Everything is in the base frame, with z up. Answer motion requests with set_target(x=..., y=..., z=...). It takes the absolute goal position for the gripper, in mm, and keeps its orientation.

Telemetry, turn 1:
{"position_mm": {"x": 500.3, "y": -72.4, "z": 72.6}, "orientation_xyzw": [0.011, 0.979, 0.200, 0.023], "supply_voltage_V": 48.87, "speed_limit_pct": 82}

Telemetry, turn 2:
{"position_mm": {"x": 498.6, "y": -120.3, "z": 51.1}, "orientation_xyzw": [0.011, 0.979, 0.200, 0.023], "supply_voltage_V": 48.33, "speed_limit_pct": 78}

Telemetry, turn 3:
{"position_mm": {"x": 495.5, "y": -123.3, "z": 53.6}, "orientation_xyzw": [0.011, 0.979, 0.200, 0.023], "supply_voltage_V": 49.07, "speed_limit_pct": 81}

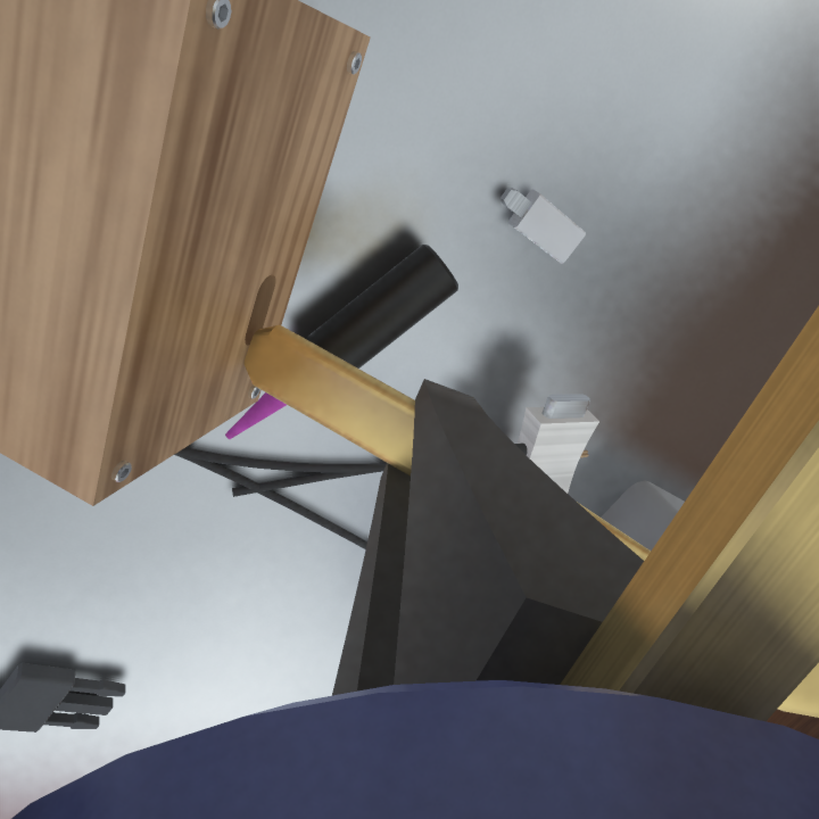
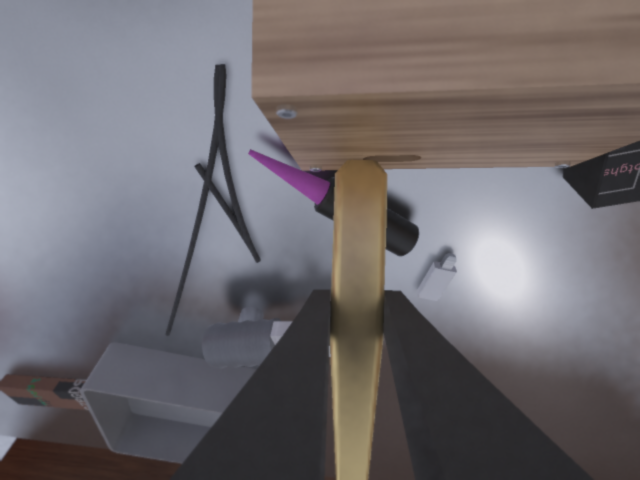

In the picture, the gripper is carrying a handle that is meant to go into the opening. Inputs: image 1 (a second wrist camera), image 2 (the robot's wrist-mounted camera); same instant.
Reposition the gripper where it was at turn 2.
set_target(x=498.6, y=-120.3, z=51.1)
